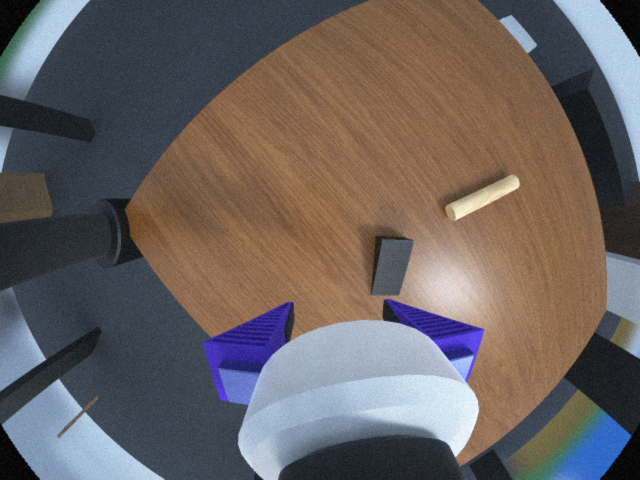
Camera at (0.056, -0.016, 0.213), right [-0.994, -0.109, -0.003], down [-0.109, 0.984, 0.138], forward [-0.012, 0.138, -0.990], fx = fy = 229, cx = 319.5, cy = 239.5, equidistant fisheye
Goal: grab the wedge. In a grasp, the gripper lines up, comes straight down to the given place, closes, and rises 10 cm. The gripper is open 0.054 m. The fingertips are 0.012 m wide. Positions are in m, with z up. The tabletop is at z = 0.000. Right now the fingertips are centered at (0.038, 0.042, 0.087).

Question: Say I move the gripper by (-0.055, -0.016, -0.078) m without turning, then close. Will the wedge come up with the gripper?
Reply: Yes

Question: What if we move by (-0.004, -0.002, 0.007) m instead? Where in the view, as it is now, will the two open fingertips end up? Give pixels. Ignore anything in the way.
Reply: (300, 314) and (393, 310)

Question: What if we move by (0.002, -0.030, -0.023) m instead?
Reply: (298, 254) and (379, 252)

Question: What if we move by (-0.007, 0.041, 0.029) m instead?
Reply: (297, 394) and (390, 389)

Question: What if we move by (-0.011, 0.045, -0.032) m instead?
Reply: (307, 344) and (374, 341)

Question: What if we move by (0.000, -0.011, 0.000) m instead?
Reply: (295, 294) and (386, 292)

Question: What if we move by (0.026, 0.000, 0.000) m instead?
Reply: (252, 305) and (341, 305)

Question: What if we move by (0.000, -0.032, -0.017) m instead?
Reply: (301, 253) and (384, 252)
